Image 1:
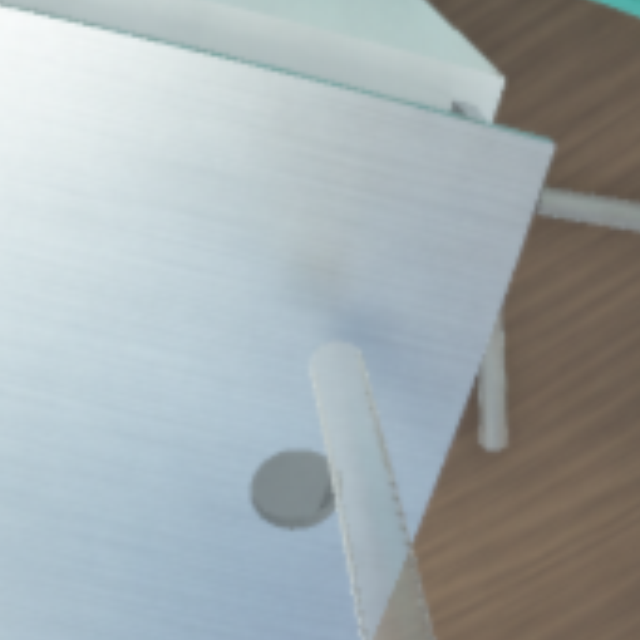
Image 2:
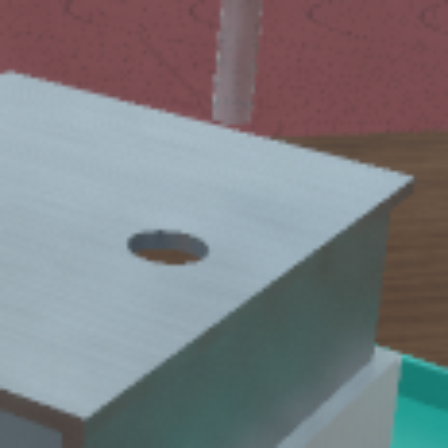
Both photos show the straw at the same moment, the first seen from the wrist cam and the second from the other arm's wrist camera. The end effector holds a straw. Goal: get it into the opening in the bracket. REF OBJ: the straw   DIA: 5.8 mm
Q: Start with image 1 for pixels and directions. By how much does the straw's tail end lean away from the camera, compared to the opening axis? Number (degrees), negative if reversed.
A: 7
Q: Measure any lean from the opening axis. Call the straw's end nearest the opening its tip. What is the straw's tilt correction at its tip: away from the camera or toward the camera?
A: The tip needs 7° away from the camera.
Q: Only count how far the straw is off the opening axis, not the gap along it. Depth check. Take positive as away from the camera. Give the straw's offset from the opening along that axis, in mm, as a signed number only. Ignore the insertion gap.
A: -21.4
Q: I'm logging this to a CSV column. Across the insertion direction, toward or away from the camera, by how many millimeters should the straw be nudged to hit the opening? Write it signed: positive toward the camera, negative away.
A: -21.4
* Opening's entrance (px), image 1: (296, 490)
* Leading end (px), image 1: (336, 364)
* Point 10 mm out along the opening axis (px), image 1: (302, 534)
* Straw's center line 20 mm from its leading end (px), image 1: (362, 476)
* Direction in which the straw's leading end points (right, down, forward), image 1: [0.05, -0.47, 0.88]
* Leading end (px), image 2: (231, 116)
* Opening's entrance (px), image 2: (168, 247)
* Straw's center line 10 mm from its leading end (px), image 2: (237, 53)
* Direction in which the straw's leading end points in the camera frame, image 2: [-0.06, 0.91, 0.40]
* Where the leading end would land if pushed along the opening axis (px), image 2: (224, 194)
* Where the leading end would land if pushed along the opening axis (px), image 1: (325, 319)
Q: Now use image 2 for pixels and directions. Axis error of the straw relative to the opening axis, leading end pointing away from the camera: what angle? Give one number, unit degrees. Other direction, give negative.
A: 7
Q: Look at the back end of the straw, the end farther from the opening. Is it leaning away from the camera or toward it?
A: Toward it
